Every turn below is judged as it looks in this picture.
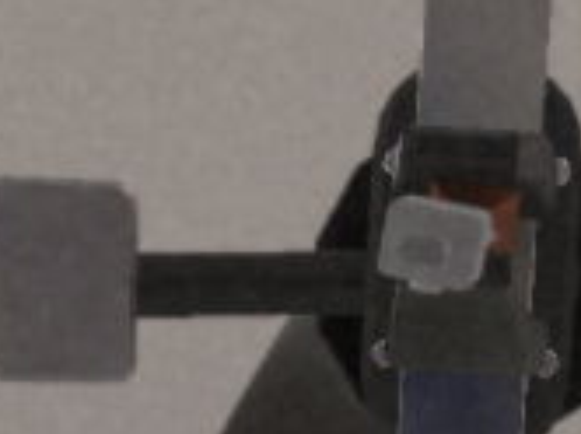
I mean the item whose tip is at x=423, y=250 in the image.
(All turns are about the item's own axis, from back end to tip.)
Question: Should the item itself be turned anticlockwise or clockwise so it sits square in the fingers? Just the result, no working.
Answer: Anticlockwise
